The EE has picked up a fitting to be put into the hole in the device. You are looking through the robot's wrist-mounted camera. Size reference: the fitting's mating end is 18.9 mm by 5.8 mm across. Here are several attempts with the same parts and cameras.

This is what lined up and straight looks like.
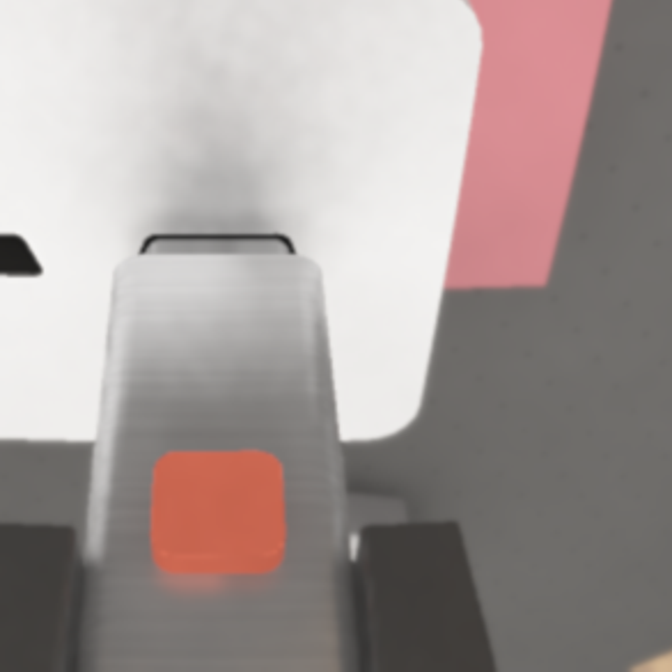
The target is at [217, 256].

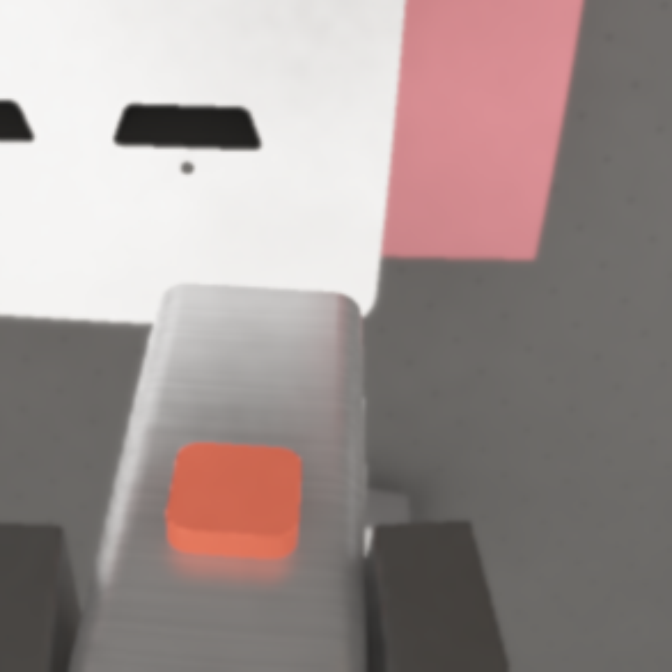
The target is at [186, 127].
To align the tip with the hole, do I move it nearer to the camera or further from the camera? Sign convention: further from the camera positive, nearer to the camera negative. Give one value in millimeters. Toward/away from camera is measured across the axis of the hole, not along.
-9.9

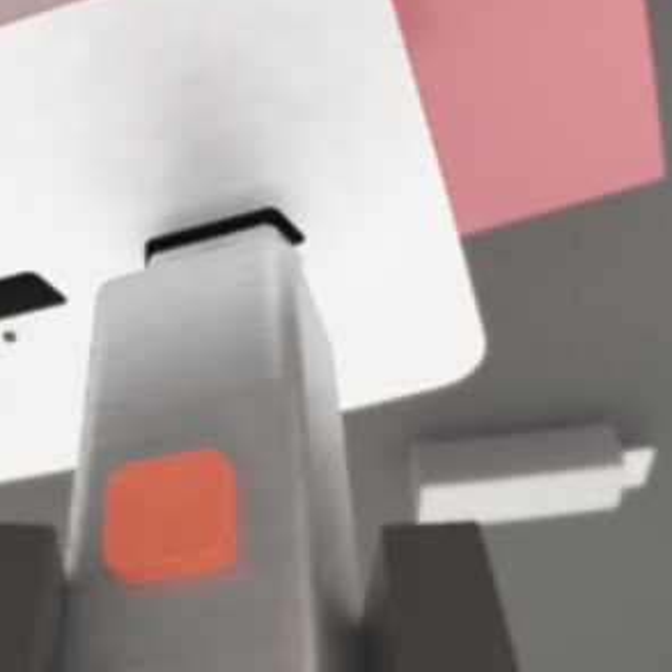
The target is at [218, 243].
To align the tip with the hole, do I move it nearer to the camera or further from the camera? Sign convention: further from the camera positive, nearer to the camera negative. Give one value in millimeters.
0.0

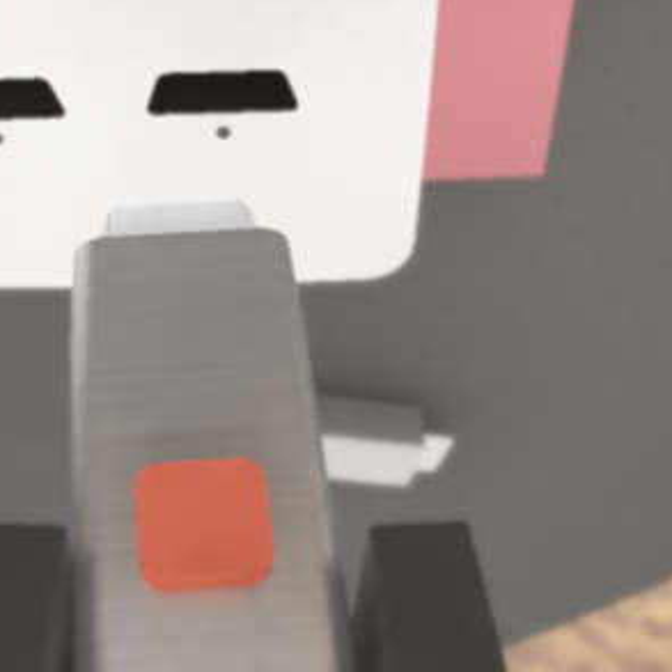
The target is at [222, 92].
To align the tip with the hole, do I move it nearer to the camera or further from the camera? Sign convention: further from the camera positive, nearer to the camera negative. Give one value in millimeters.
-0.8

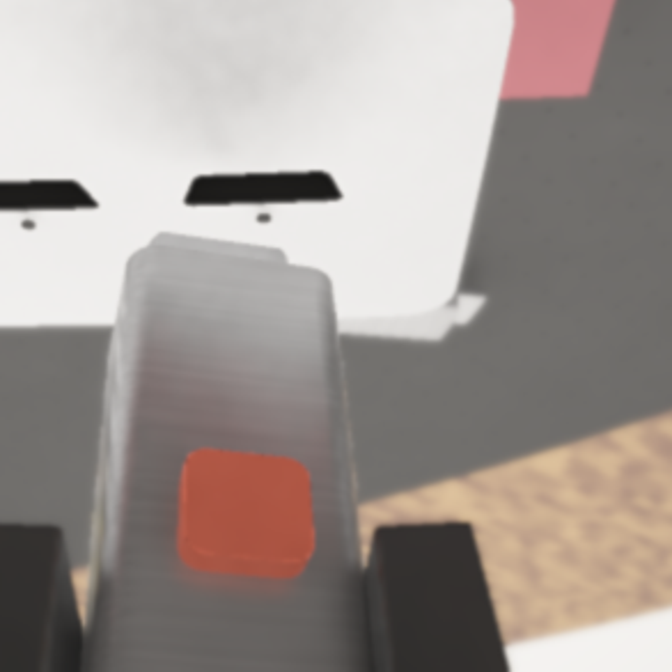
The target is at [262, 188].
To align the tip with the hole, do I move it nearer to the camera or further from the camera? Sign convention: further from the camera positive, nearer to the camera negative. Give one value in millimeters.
1.6

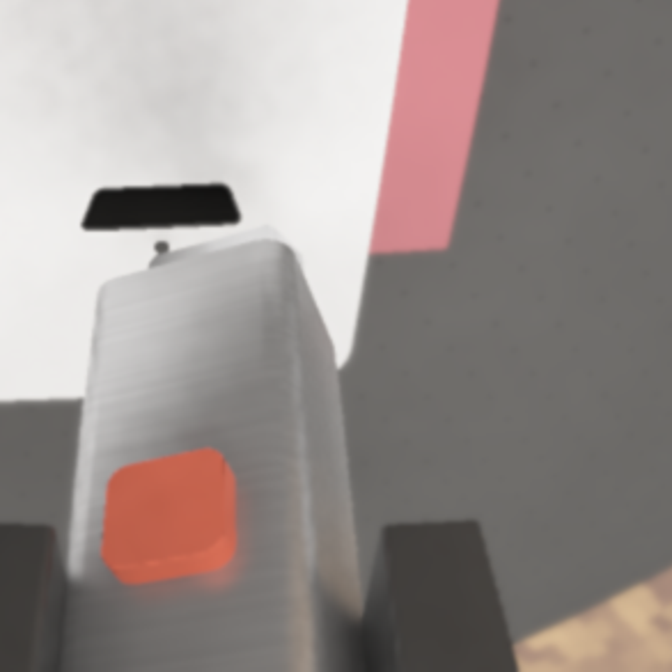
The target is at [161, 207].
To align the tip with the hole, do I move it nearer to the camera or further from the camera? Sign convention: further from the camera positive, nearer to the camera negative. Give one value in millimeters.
-0.6

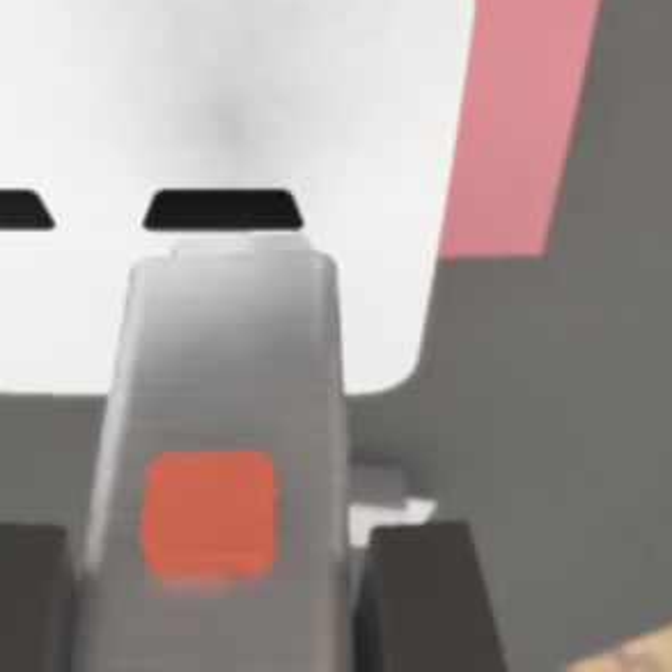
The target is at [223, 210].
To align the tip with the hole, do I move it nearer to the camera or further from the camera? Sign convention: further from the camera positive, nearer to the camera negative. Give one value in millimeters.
0.1
